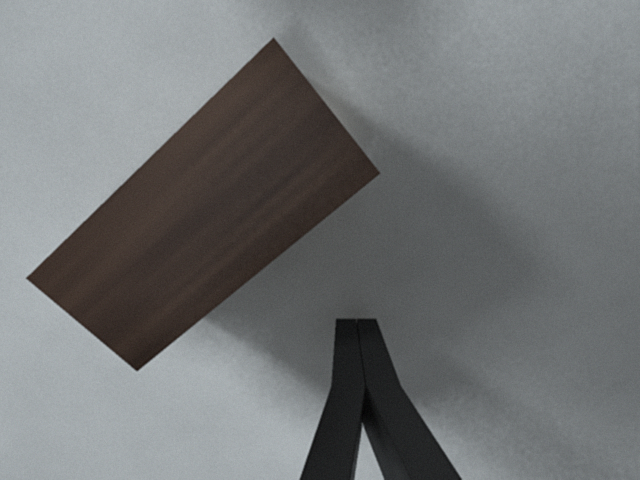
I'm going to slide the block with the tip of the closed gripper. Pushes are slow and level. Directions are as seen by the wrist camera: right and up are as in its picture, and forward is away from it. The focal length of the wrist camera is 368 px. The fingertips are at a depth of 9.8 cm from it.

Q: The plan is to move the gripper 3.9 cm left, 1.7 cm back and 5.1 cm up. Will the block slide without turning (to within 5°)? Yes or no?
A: No

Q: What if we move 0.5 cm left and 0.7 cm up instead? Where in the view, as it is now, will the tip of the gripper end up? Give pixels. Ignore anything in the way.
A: (335, 312)
